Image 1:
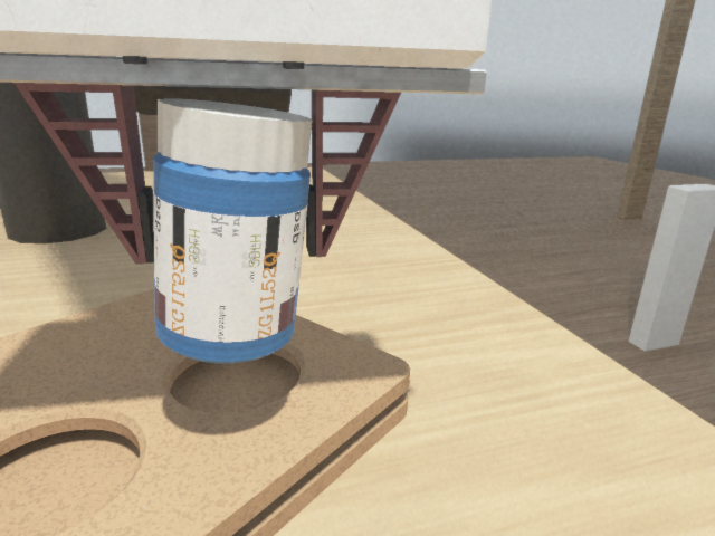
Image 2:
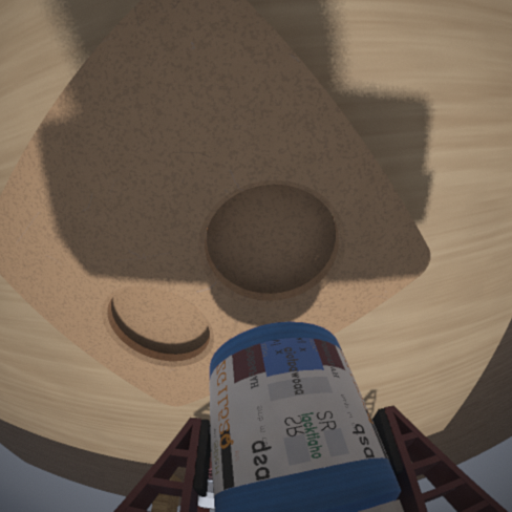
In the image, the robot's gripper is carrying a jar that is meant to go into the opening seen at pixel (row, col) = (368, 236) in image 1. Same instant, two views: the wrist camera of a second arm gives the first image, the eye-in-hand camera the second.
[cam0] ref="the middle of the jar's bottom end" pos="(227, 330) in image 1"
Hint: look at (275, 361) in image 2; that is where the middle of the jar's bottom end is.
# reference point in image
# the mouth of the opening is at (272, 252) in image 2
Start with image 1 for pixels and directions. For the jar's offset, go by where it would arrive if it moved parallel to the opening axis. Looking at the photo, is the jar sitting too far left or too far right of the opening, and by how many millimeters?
Too far left, 2.0 mm
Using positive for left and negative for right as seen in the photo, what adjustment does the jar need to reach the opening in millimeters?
-2.0 mm
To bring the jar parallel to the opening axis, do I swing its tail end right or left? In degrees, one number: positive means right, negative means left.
-6
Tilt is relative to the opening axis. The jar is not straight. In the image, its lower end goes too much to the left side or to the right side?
left
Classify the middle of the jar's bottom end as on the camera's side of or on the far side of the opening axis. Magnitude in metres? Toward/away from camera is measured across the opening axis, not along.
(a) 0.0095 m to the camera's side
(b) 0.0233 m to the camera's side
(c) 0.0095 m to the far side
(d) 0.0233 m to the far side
b
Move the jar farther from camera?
Yes
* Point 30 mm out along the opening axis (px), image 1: (230, 294)
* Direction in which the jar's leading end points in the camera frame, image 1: [-0.14, 0.93, 0.35]
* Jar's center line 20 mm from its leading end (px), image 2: (287, 416)
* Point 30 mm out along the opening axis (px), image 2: (279, 312)
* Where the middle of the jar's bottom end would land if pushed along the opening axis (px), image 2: (270, 303)
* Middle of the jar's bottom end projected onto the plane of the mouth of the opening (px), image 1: (233, 407)
